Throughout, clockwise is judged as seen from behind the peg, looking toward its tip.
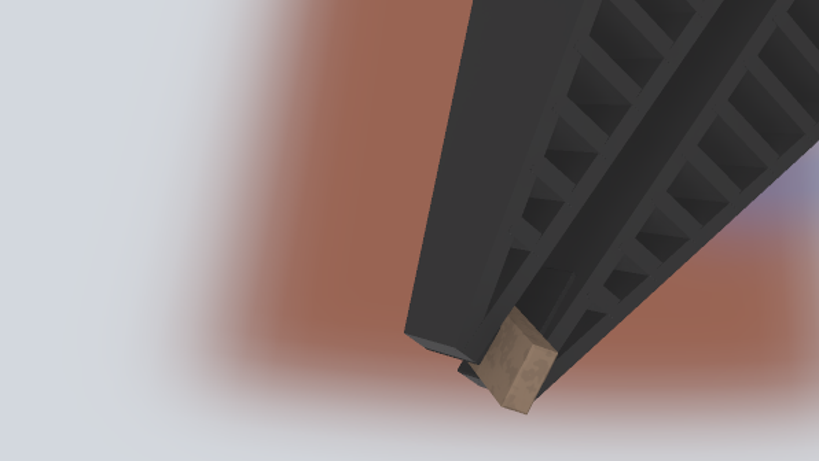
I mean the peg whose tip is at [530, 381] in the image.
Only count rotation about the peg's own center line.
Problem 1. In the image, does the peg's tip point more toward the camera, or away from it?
Toward

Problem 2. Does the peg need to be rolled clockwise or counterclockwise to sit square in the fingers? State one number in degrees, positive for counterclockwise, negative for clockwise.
16

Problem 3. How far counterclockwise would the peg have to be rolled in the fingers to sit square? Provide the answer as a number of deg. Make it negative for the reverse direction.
16
